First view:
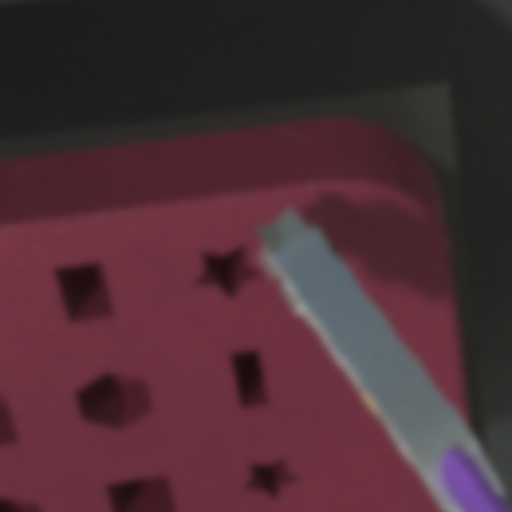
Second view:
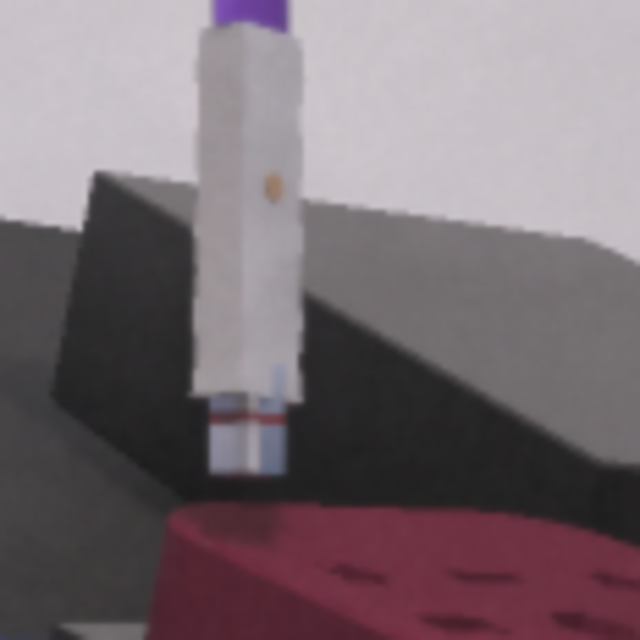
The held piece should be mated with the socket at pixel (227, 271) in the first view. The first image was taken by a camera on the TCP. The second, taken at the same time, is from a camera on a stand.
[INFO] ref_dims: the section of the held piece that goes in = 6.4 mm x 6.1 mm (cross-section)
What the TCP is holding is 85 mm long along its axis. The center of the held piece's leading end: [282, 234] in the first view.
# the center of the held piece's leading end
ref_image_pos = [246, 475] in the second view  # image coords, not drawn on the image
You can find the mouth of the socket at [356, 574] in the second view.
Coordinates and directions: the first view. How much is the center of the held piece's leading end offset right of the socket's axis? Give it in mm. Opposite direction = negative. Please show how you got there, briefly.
Tip at [282, 234], socket at [227, 271]
Gap along the axis ≈ 6.7 mm
Pushed straight in, it lands at [279, 194]
Its miss has a component of 56.1 px right
Scale that way ≈ 10.24 px/mm
Offset = 56.1 / 10.24 = 5.5 mm
Final answer: 5.5

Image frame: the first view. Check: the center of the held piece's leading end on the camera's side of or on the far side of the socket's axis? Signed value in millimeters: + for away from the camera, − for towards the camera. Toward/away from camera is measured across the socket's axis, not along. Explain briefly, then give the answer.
The first view: tip at [282, 234], socket at [227, 271]
The second view: tip at [246, 475], socket at [356, 574]
Let g be the gap along the axis, d the offset away from the first view's camera, and s the offset to the right in the first view
s ≈ 5.5 mm
In the first view it looks -3.4 mm out along the axis: 0.61 g + 0.79 d - 0.02 s = -3.4
In the second view it looks 6.3 mm out along the axis: 0.98 g + 0.12 d + 0.17 s = 6.3
Solving: g = 6.6 mm, d = -9.3 mm
Final answer: -9.3

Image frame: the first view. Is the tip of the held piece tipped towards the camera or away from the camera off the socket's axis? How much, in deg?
towards, 1°
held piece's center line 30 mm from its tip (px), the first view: [422, 423]
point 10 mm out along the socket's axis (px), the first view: [229, 334]
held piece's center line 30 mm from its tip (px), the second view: [250, 127]
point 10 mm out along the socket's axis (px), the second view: [379, 460]
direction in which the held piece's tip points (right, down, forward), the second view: [-0.02, 0.98, -0.22]
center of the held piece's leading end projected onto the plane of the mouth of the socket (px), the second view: [231, 550]

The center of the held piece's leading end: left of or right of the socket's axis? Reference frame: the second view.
left

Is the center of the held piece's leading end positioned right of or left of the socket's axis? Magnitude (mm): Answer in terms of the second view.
left, 10.8 mm
